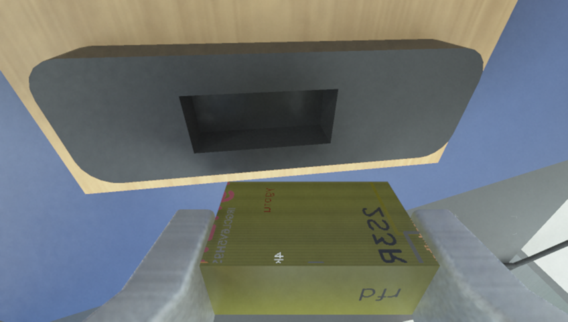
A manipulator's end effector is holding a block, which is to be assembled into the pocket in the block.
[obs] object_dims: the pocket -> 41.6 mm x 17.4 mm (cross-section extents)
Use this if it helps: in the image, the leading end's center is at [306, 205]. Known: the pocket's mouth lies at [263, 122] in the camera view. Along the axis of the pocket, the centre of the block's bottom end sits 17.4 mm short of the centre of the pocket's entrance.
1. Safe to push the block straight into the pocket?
No. Swing the block's rear end 7° to the right and 6° further from the camera, pivoting on its leading end. Move the block 6.1 mm to the left and 18.3 mm nearer to the camera. Then slide it straight in.
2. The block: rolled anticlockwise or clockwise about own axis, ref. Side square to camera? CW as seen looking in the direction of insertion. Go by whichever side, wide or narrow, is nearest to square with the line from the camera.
Clockwise
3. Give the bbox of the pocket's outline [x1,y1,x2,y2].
[178, 88, 338, 153]
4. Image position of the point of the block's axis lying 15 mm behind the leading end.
[311, 253]
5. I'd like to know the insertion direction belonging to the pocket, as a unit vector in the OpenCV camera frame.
[-0.14, -0.59, 0.80]
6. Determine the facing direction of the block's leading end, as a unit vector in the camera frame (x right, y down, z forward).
[0.00, -0.53, 0.85]
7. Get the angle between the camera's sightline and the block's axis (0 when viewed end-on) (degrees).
43
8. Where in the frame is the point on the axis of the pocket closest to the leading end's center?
[268, 158]
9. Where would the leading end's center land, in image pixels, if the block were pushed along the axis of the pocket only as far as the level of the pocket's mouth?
[294, 166]
